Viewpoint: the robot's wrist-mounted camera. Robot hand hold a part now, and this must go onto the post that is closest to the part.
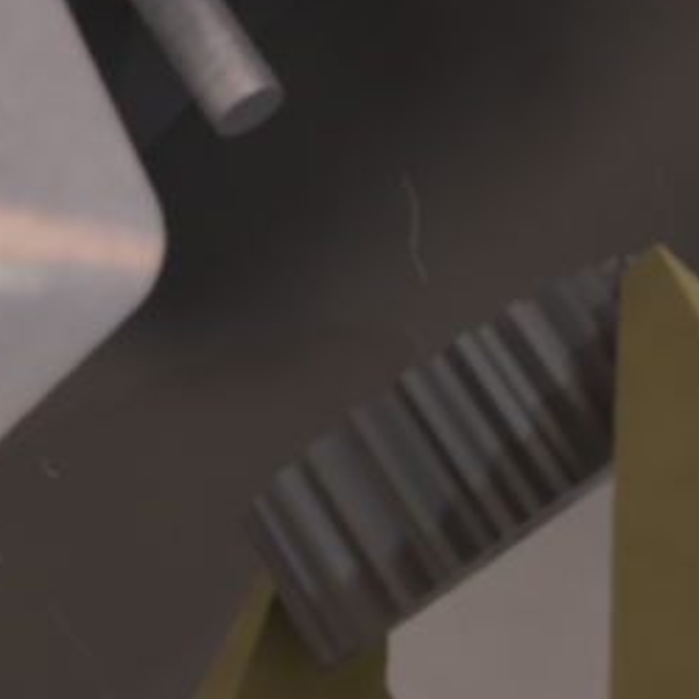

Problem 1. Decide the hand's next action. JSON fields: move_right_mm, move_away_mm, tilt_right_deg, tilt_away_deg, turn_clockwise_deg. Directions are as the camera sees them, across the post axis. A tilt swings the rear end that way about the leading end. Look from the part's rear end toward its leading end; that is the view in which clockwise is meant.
{"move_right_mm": -0.7, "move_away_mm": 0.5, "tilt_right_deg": 0, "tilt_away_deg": 0, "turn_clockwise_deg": 0}
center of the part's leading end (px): (444, 394)
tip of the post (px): (250, 111)
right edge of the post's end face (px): (283, 90)
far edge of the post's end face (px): (258, 123)
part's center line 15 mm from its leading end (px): (521, 511)
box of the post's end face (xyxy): [216, 86, 284, 135]
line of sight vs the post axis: 67°
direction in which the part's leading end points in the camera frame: [-0.56, -0.78, 0.29]

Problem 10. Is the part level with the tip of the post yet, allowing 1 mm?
no
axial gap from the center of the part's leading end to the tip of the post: 41.1 mm
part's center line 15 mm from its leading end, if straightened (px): (521, 510)
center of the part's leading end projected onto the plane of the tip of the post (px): (254, 106)
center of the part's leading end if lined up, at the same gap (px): (439, 398)
